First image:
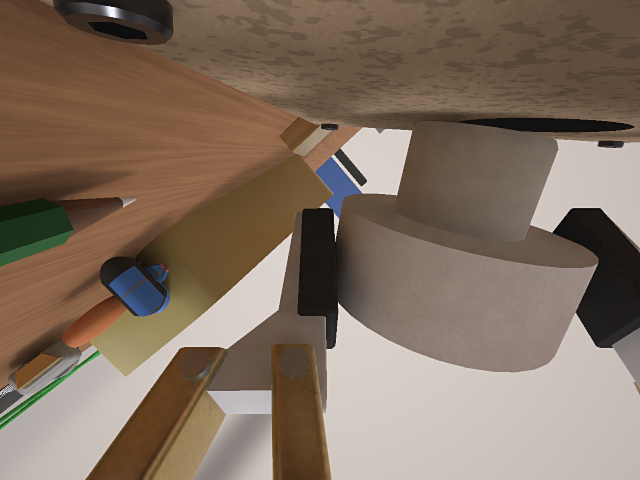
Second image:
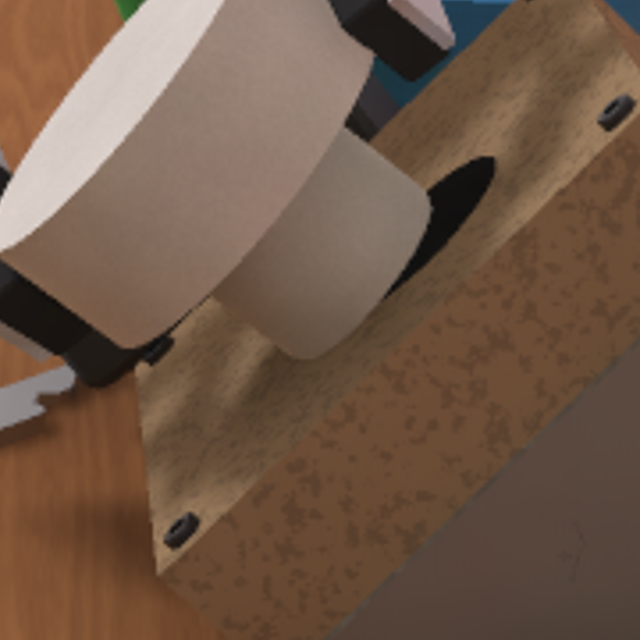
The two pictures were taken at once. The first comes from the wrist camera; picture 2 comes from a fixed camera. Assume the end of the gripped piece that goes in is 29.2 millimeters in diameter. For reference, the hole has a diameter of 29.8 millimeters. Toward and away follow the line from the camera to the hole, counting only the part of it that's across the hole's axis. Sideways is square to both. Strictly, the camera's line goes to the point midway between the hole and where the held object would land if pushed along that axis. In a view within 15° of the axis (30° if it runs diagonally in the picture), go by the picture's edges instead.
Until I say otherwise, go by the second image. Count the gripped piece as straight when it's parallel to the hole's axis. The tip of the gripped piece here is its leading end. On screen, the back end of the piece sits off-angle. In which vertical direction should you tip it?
Up

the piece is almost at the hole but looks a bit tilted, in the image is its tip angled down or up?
its tip is angled up.

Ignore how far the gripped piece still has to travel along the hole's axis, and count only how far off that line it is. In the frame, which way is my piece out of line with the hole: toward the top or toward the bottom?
bottom

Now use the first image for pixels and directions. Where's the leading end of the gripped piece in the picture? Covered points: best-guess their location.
(481, 131)

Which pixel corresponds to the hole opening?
(535, 126)

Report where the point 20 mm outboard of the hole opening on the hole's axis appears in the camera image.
(511, 221)

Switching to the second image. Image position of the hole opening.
(417, 234)

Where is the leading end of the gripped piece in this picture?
(364, 278)

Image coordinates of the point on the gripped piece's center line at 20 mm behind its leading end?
(245, 186)

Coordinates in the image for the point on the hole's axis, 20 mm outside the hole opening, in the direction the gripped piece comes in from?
(309, 132)

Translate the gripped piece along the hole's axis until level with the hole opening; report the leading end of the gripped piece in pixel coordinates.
(372, 285)

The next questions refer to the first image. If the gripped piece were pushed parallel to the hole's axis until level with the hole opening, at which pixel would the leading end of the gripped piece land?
(483, 124)
